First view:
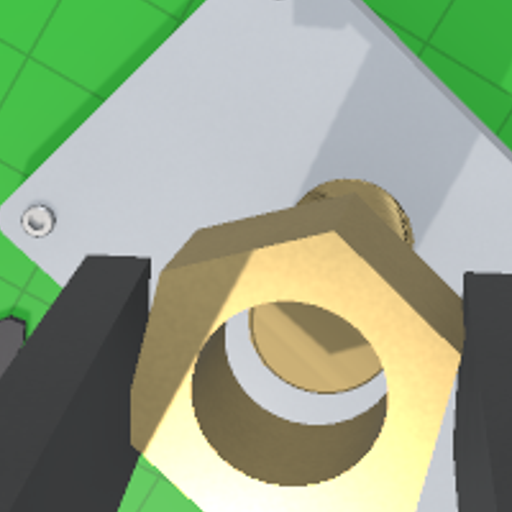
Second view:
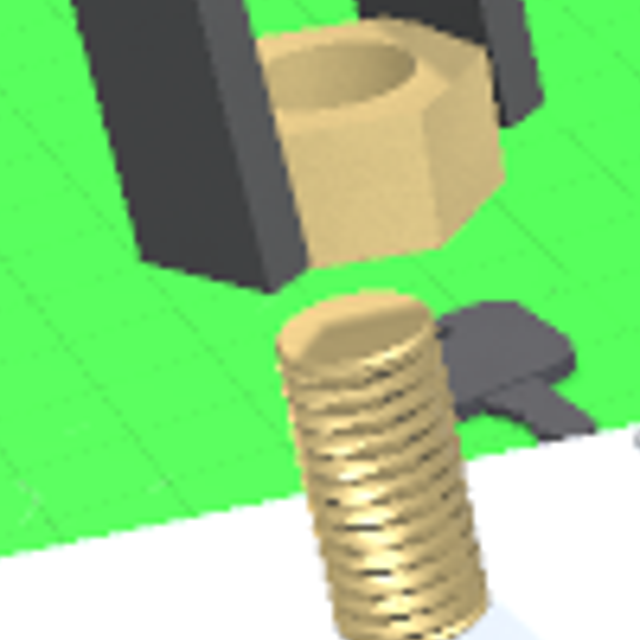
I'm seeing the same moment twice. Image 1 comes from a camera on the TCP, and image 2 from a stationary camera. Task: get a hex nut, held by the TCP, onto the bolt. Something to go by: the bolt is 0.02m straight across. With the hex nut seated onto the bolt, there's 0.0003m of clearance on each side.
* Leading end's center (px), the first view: (314, 341)
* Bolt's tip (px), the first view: (325, 324)
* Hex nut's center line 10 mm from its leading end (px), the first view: (300, 371)
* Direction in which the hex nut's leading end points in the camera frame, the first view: [0.01, -0.23, 0.97]
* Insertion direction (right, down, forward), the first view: [-0.05, -0.23, 0.97]
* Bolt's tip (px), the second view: (353, 327)
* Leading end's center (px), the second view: (350, 209)
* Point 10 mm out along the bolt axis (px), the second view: (337, 252)
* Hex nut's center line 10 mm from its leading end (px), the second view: (337, 131)
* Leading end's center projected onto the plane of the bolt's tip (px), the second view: (375, 332)
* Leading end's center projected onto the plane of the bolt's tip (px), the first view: (326, 297)

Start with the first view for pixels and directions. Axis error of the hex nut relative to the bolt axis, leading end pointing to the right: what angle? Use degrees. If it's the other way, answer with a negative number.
3

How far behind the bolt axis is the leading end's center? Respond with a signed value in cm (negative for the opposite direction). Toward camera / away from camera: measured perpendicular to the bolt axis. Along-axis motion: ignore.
-0.36

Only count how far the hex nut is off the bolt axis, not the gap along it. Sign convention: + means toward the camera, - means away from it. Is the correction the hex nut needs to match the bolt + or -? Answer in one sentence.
The correction is -.
